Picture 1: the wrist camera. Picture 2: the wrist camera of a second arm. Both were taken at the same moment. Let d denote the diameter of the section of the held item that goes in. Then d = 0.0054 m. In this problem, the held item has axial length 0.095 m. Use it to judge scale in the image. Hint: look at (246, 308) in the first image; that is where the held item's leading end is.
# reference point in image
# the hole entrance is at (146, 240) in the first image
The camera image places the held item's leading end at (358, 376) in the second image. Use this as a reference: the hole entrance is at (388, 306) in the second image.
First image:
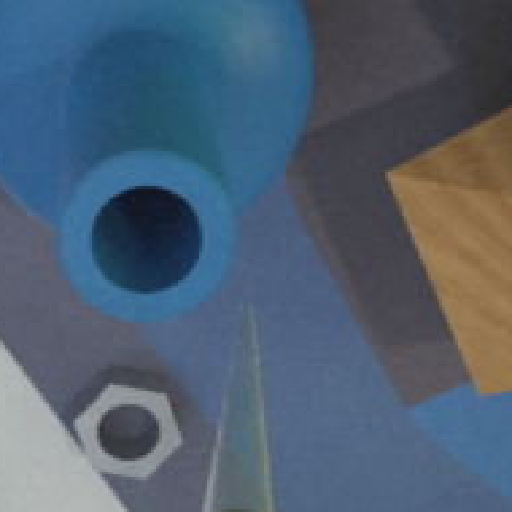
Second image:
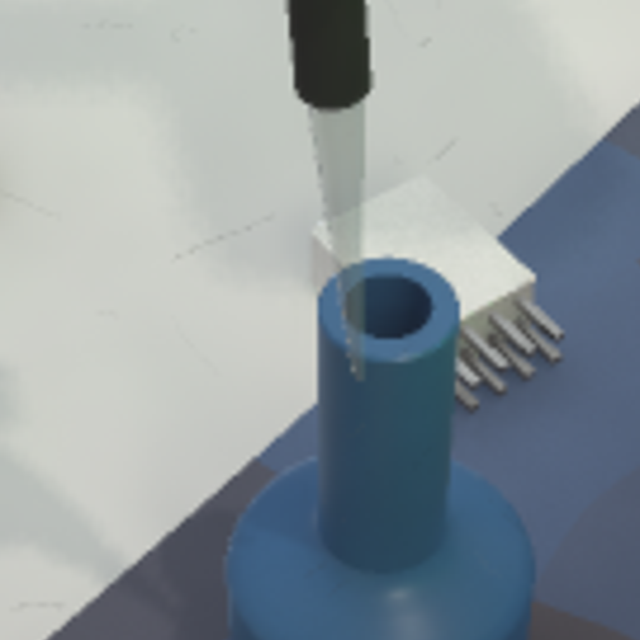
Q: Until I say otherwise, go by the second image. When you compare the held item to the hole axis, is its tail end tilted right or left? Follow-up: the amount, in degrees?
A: left, 4°
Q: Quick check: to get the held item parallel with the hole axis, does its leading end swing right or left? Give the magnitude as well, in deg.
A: left, 4°
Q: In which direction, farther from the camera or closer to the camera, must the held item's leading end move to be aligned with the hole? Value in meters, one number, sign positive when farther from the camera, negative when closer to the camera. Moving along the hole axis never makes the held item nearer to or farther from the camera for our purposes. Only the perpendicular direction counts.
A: 0.0102
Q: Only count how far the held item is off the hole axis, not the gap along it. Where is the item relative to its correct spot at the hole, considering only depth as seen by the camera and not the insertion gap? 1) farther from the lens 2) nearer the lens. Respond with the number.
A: 2
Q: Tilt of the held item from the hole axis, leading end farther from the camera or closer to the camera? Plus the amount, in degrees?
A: closer, 4°
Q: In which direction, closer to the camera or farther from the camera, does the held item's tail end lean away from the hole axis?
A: farther
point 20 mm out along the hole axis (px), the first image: (151, 334)
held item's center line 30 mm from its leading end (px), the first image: (239, 484)
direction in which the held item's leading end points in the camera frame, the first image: [0.11, -0.57, 0.81]
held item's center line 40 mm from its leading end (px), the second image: (333, 80)
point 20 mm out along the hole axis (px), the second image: (392, 175)
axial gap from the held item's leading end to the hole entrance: 0.0002 m
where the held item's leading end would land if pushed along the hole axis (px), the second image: (358, 378)
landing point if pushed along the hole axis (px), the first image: (246, 307)
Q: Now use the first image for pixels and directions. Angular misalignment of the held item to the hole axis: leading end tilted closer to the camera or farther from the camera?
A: closer
